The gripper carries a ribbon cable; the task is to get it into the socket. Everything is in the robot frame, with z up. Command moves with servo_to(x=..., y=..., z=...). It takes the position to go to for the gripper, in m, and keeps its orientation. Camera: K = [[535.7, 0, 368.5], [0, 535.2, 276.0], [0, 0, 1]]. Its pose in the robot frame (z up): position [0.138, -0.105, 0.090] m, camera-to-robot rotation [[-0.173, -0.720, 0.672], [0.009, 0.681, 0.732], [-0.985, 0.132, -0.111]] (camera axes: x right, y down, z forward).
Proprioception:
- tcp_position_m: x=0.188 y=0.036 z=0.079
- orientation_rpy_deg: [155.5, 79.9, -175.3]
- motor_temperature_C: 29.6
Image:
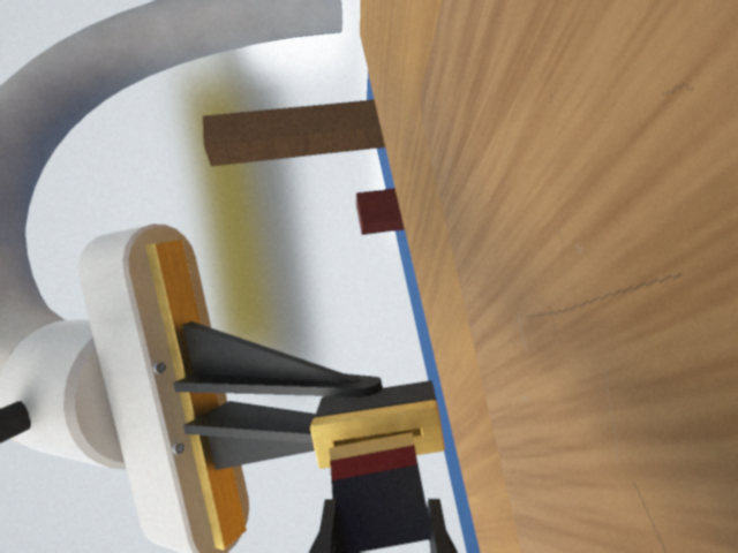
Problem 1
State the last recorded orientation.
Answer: [155.5, 79.9, -175.3]

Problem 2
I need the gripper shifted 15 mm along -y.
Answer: servo_to(x=0.188, y=0.021, z=0.079)
